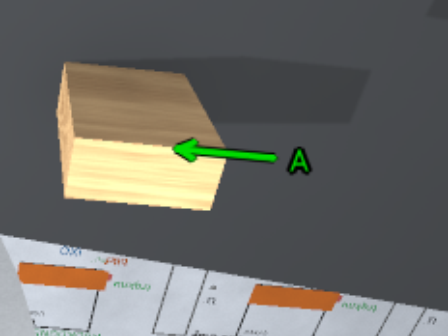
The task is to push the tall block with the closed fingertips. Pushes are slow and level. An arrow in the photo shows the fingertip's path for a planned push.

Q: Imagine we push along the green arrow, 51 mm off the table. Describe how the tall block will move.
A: It slides along with almost no turn.
